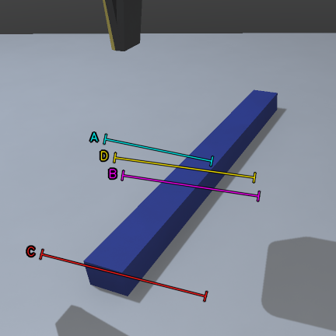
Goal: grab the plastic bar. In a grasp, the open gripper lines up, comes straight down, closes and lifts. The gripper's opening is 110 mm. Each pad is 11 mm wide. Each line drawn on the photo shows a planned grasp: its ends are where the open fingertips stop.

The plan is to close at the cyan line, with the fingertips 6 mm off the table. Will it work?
No
